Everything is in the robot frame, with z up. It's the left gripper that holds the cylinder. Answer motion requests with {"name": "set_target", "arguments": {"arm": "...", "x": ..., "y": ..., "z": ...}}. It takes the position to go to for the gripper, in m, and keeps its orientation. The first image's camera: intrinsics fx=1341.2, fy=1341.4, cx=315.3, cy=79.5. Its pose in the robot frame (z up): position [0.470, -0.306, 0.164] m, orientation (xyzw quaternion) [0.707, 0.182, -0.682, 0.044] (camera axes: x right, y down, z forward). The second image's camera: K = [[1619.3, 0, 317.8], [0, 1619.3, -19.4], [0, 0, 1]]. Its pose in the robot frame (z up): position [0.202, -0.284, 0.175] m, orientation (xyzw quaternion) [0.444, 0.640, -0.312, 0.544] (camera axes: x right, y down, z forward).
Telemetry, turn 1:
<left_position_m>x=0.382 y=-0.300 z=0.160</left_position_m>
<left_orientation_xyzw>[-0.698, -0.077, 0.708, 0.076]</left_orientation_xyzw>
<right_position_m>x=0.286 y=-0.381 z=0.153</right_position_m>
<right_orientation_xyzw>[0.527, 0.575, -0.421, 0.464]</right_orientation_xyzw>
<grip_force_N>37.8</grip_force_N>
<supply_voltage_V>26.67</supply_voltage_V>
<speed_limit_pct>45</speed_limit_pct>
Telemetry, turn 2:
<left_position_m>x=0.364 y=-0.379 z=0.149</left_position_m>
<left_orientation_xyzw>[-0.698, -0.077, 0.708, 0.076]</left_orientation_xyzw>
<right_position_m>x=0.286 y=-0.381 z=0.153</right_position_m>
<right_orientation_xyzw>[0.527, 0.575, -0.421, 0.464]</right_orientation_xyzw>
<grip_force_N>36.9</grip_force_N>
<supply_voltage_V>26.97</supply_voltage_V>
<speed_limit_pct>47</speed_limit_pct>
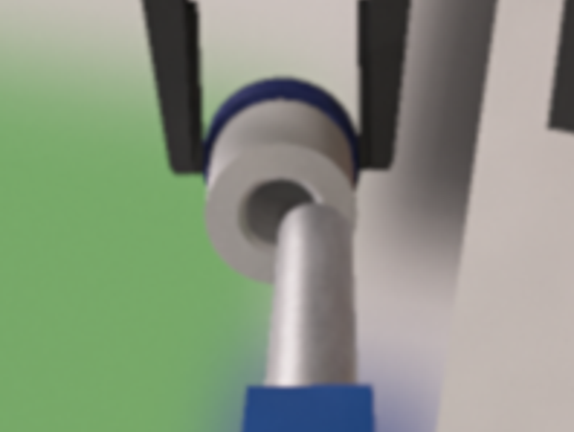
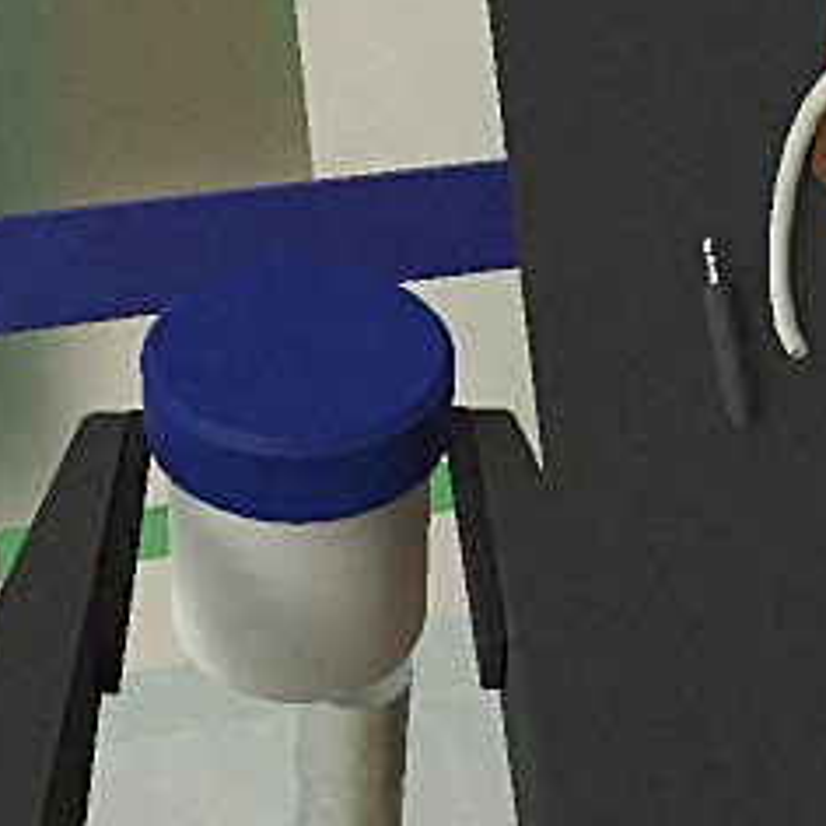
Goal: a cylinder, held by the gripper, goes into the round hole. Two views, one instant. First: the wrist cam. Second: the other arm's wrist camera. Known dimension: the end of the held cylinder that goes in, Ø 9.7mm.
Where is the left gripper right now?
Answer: x=0.364 y=-0.379 z=0.149
